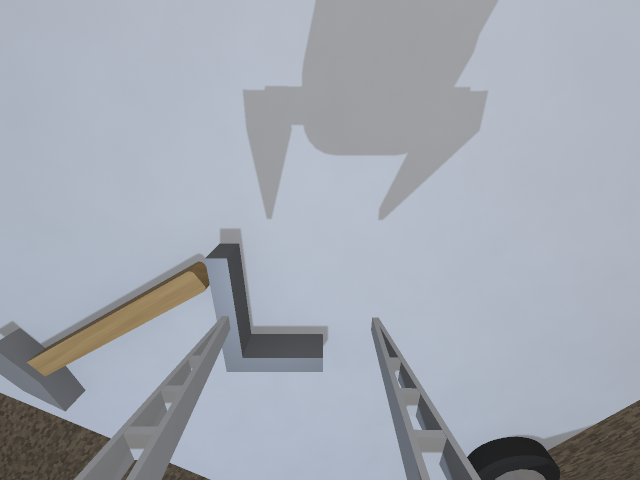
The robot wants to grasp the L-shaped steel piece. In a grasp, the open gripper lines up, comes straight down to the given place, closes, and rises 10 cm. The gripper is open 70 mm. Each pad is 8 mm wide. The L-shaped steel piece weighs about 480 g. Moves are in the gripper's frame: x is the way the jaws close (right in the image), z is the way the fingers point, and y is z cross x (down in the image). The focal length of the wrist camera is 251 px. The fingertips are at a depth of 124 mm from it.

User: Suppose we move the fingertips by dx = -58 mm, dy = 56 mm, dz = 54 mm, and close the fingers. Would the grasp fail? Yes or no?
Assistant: No

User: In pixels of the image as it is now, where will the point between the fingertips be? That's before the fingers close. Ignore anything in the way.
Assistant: (233, 334)

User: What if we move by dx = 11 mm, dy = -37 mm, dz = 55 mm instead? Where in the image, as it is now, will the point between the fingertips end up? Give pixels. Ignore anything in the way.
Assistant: (323, 218)

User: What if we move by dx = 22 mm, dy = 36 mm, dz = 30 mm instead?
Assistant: (339, 336)

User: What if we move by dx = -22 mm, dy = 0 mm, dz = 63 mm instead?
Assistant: (277, 264)

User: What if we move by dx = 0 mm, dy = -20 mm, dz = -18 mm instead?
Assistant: (295, 314)

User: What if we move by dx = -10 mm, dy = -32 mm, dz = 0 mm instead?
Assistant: (277, 264)

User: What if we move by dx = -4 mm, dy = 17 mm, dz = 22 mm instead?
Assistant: (297, 321)

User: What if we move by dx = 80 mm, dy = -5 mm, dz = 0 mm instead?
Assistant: (466, 316)

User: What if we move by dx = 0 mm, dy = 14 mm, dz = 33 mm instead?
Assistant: (305, 305)
